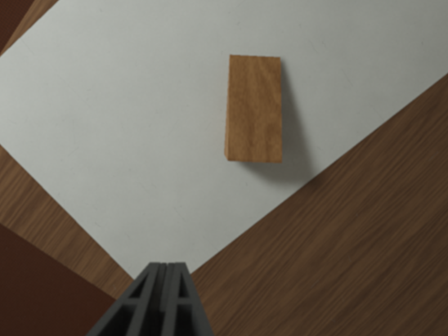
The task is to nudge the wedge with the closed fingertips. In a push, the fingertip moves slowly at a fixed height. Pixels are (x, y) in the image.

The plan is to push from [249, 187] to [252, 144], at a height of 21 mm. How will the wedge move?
It slides along with almost no turn.
